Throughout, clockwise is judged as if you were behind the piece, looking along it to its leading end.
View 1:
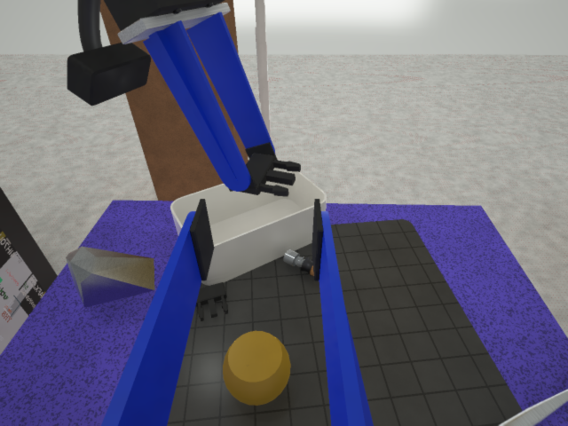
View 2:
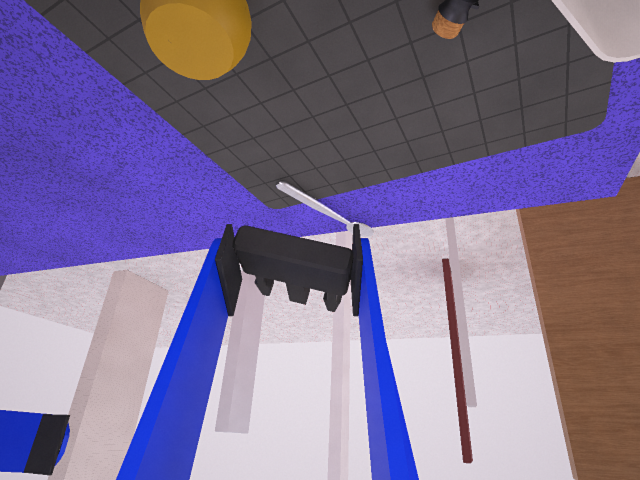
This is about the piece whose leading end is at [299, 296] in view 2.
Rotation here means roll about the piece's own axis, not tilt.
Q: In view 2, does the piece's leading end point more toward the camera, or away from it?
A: away
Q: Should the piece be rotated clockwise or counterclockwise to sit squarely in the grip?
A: counterclockwise
